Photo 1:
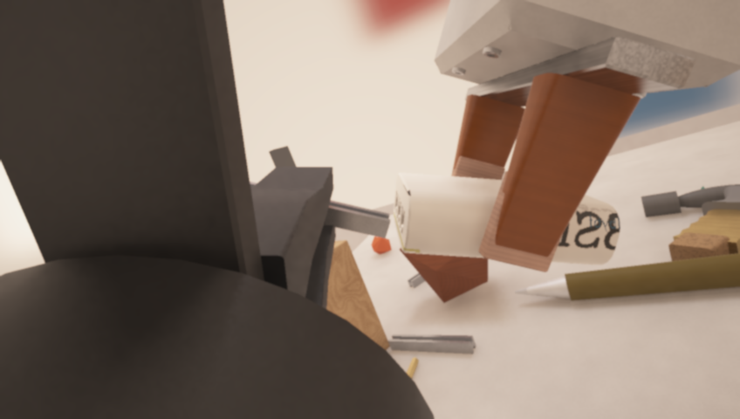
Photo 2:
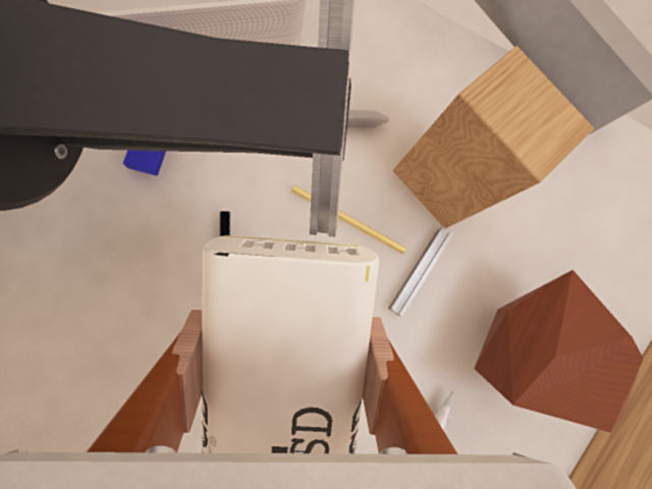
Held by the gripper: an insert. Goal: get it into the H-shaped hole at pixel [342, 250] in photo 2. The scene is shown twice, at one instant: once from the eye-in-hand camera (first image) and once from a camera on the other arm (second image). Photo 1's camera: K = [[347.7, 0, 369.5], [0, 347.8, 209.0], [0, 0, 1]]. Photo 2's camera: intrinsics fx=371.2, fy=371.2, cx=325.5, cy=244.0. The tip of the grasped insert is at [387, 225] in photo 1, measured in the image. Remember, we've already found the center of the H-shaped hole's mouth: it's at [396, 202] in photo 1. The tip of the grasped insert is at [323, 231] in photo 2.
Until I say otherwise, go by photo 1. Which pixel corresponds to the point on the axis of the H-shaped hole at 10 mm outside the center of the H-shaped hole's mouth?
[371, 201]
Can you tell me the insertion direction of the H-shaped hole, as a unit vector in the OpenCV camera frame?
[1.00, 0.07, 0.03]
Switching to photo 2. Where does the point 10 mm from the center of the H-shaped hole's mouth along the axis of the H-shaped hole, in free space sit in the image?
[346, 213]
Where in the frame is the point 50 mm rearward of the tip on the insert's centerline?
[336, 34]
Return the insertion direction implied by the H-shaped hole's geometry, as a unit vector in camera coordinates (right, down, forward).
[-0.08, 0.97, 0.24]
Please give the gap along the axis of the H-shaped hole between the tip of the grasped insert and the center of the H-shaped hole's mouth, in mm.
3.1 mm
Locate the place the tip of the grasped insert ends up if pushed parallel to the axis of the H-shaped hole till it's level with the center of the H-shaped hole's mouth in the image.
[322, 241]
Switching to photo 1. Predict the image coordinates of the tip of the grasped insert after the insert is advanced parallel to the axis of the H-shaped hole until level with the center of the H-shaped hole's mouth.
[395, 226]
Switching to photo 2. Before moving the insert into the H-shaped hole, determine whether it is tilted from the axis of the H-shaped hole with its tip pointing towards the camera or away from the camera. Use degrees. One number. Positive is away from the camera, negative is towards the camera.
10.0
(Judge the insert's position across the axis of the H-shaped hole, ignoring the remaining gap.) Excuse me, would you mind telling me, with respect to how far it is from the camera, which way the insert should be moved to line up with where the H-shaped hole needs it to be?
Nearer the camera
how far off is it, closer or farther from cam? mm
farther, 7.8 mm
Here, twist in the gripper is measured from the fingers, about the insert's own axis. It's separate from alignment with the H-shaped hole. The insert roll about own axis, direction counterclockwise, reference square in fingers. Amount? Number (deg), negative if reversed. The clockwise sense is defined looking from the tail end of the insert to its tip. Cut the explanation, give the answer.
-0.1
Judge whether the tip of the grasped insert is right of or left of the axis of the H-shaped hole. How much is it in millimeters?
left, 5.7 mm
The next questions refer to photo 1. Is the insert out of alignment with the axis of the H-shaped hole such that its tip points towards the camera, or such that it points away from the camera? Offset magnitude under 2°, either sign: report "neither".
away
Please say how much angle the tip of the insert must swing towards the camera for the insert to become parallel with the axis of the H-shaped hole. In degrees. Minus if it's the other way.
4.4
